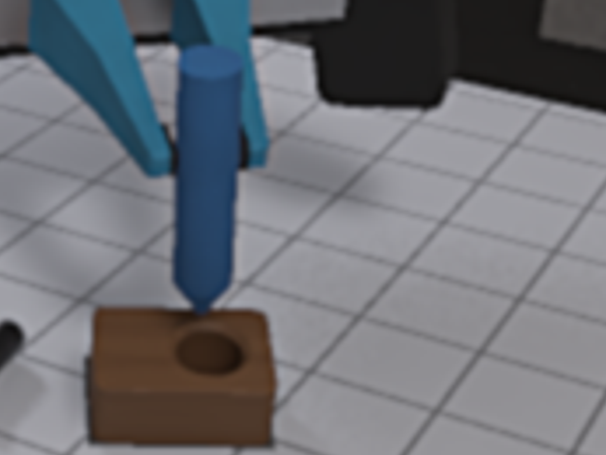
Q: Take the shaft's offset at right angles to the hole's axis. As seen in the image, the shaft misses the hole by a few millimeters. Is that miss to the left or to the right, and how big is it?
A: To the left, 3.5 mm
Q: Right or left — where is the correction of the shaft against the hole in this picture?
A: Right
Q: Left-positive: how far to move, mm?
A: -3.5 mm
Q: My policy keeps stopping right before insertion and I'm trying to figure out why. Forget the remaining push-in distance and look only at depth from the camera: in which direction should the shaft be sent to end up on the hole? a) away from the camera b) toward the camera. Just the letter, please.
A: b
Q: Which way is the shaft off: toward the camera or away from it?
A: Away from the camera, 8.1 mm.
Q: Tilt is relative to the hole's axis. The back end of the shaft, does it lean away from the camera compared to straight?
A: Yes
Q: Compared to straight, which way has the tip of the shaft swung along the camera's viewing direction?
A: Toward the camera
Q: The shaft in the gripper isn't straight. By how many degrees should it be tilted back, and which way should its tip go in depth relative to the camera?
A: 3°, tip away from the camera
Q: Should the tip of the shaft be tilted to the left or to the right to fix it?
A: The tip should be tilted to the left.
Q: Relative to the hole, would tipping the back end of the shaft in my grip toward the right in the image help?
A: Yes
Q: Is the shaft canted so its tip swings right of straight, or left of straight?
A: Right
